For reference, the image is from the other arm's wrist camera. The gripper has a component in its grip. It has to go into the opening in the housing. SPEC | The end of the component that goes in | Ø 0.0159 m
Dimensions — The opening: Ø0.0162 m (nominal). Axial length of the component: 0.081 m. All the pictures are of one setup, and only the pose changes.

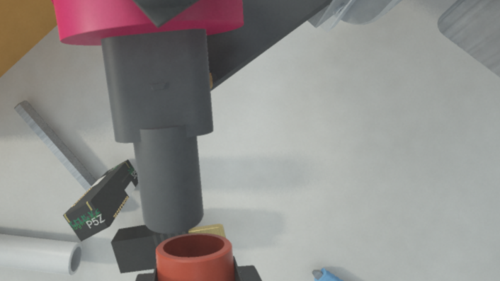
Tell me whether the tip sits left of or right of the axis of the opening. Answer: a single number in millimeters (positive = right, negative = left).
-5
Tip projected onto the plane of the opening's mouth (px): (176,247)
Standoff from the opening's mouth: 8 mm

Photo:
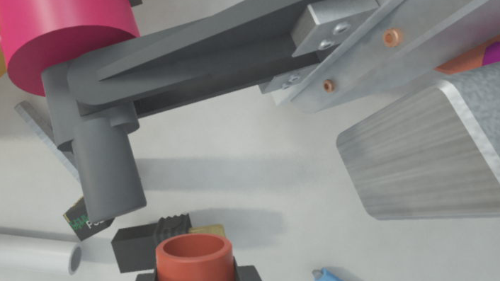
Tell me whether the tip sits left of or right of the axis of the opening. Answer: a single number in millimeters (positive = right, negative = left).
-19
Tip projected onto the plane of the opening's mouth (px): (122,247)
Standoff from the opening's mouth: 9 mm

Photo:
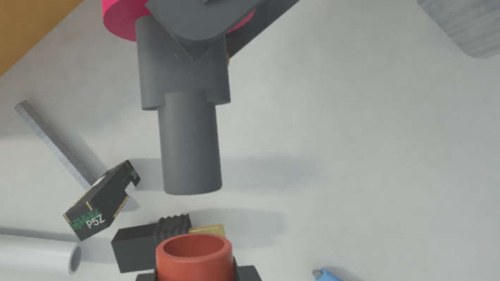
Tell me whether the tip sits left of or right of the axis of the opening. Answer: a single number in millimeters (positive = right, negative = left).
+1
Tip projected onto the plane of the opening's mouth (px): (197,242)
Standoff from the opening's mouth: 14 mm

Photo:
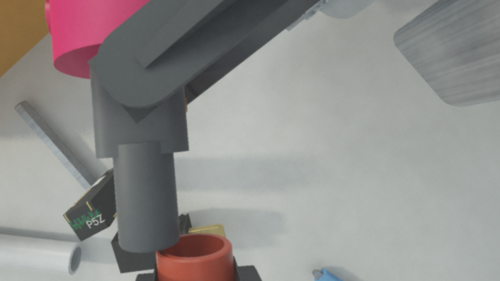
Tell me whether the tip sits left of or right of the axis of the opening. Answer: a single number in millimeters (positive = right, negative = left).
-11
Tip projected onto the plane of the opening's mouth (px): (150,250)
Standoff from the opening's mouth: 2 mm

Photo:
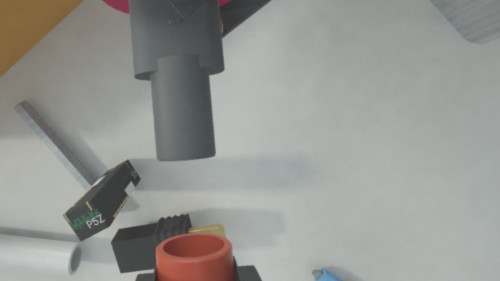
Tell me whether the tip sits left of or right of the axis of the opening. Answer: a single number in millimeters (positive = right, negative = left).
0
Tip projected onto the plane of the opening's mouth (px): (193,244)
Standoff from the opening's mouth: 23 mm

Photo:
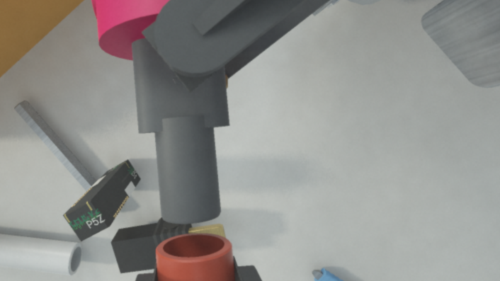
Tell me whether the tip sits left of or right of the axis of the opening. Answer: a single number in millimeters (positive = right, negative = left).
0
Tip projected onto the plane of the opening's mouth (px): (193,244)
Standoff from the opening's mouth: 8 mm

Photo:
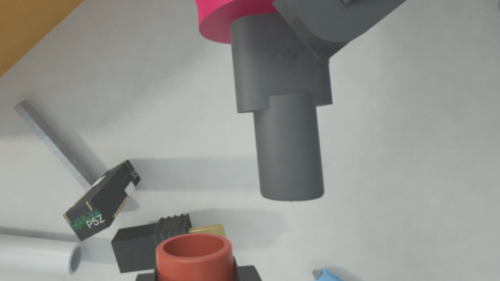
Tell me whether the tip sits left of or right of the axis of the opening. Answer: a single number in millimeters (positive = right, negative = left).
+27
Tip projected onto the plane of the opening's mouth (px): (295,237)
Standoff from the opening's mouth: 11 mm
